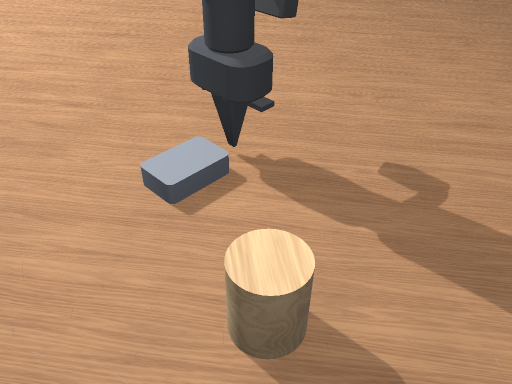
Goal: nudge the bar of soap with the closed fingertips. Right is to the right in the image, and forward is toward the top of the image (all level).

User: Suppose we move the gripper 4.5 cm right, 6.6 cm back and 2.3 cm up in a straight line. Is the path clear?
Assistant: Yes.
